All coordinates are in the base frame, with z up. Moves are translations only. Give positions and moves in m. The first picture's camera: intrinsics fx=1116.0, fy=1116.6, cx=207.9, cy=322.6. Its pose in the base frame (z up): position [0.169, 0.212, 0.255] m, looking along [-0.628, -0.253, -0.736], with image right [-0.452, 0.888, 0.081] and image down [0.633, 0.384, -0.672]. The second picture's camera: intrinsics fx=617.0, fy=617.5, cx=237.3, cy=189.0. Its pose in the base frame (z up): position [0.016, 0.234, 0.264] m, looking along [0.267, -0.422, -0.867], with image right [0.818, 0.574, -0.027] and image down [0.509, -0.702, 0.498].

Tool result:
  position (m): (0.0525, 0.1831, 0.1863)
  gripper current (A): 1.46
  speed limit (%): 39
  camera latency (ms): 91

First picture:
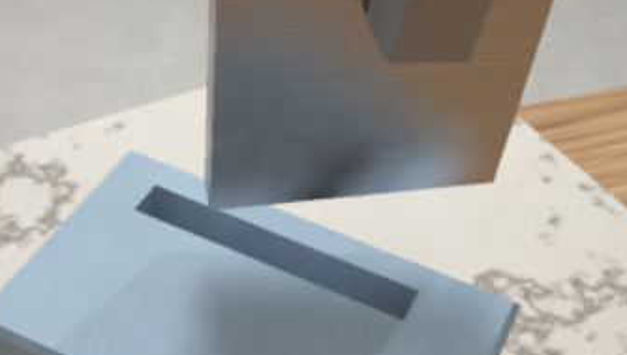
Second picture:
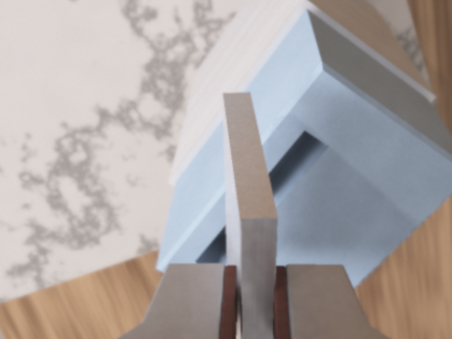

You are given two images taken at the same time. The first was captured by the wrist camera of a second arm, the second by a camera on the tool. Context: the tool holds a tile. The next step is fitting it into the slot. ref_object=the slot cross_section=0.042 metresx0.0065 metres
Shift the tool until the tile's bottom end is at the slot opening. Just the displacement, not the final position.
(0.0098, -0.0063, -0.0080)
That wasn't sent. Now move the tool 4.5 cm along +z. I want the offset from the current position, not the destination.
(0.0000, 0.0000, 0.0450)
